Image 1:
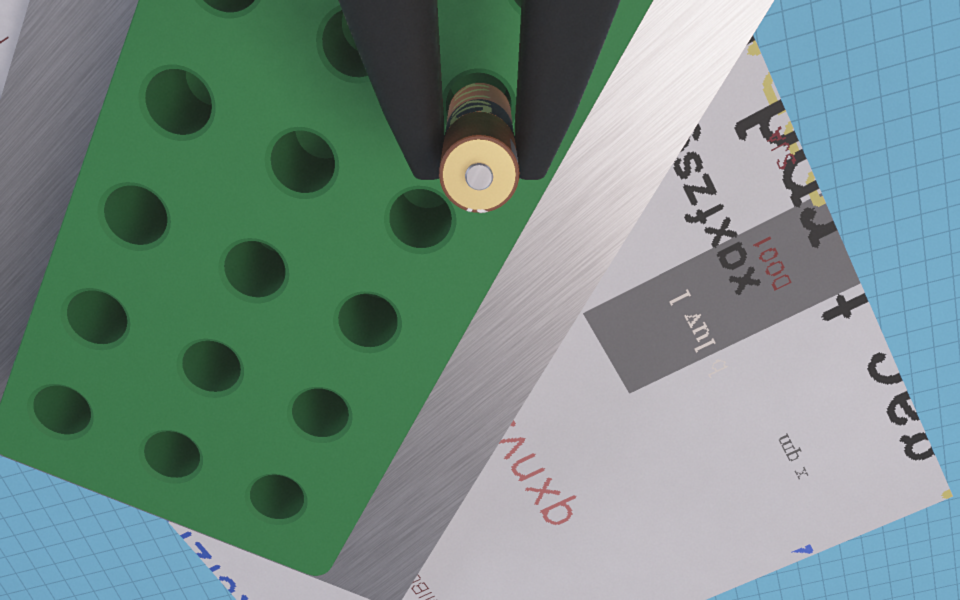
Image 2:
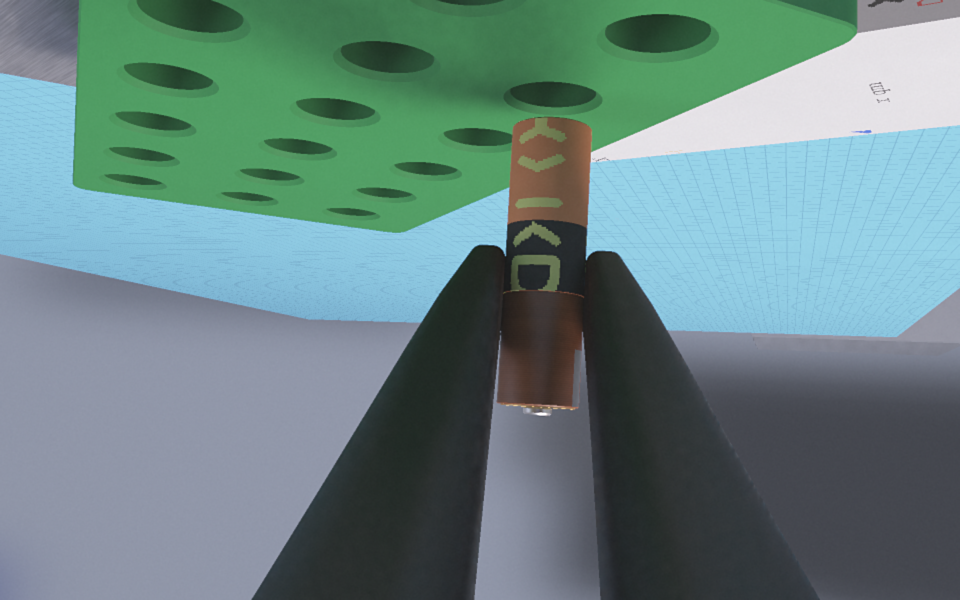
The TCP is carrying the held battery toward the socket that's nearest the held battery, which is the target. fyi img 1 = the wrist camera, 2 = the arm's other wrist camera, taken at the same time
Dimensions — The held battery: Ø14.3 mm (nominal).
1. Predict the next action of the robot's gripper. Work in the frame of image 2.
It's lined up and straight, so guide it straight in.
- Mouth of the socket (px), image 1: (478, 107)
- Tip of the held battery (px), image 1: (479, 114)
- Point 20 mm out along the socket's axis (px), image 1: (478, 127)
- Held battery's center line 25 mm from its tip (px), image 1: (479, 140)
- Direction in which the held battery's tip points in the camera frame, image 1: [0.00, -0.40, 0.92]
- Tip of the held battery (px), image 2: (552, 128)
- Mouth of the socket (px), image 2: (552, 99)
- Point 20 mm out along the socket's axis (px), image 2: (547, 207)
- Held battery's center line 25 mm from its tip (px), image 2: (545, 265)
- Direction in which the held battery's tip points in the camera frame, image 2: [0.06, -0.99, 0.12]
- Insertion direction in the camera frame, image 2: [0.06, -0.99, 0.12]
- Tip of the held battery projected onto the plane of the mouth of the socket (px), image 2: (553, 100)
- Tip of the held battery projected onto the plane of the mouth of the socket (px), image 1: (479, 109)
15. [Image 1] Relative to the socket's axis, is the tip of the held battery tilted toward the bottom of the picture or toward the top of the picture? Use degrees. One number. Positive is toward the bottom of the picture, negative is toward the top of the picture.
0
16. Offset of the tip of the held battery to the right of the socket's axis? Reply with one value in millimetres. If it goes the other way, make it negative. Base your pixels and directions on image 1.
0
